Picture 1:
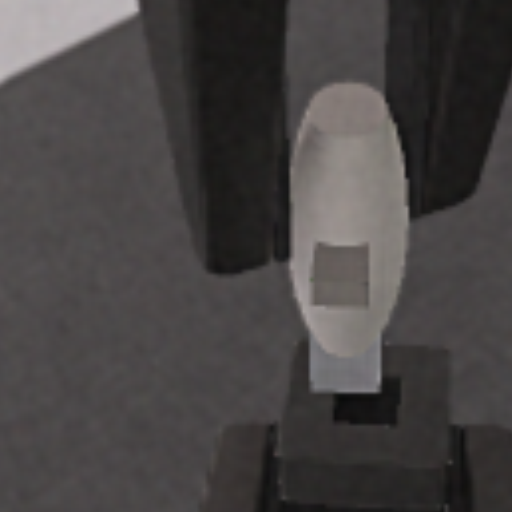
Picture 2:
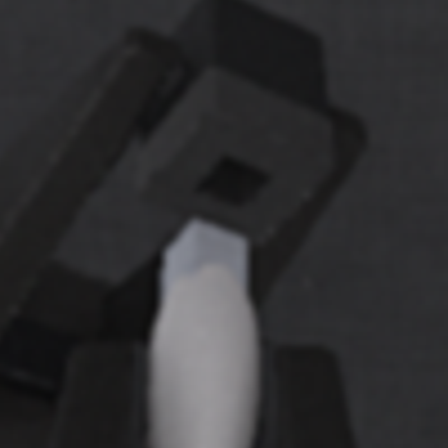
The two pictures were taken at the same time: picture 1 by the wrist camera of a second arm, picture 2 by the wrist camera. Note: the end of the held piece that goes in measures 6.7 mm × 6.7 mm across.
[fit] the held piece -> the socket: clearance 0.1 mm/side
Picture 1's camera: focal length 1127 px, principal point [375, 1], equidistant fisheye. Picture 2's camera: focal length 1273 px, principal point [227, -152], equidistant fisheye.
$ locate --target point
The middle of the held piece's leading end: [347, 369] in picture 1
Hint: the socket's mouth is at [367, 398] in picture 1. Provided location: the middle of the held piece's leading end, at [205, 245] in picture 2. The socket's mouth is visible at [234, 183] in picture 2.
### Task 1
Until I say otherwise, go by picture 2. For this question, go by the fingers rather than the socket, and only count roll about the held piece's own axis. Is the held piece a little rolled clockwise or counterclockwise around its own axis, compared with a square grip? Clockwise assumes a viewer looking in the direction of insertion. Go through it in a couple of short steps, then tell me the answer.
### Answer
Across its tip, its midline runs from [179, 235] to [230, 254]
Square in the fingers, that would run from [175, 244] to [234, 245]
So it's rolled about 30° clockwise
Answer: clockwise
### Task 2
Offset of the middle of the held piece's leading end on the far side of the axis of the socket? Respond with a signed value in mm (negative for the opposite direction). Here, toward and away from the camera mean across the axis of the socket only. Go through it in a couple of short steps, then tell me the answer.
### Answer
Picture 2: tip at [205, 245], socket at [234, 183]
Picture 1: tip at [347, 369], socket at [367, 398]
Let g be the gap along the axis, d the offset away from picture 2's camera, and s the offset to the right in picture 2
s ≈ -3.4 mm
In picture 2 it looks 7.1 mm out along the axis: 0.72 g + 0.69 d + 0.01 s = 7.1
In picture 1 it looks 3.0 mm out along the axis: 0.67 g - 0.65 d + 0.36 s = 3.0
Solving: g = 8.1 mm, d = 1.9 mm
Answer: 1.9
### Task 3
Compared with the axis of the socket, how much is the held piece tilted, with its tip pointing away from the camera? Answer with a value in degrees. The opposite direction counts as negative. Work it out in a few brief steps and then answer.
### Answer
If it were straight, the held piece would be seen about 49° from end-on
It's seen about 49° from end-on
Its tail end leans 49 - 49 = 0°
Answer: 0
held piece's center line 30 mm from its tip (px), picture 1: [347, 123]
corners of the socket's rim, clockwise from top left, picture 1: [338, 374], [401, 377], [398, 424], [332, 421]
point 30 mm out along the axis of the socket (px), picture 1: [371, 177]
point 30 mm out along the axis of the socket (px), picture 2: [236, 392]
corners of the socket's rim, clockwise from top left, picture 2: [225, 155], [275, 177], [243, 210], [194, 190]
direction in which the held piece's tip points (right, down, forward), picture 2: [0.00, -0.52, 0.85]
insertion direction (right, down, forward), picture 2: [0.00, -0.52, 0.85]
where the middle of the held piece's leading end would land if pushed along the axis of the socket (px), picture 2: [206, 194]
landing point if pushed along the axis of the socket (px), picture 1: [347, 421]
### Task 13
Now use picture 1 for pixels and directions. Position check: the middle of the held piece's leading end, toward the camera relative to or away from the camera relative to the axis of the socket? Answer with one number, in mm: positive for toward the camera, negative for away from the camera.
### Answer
3.2
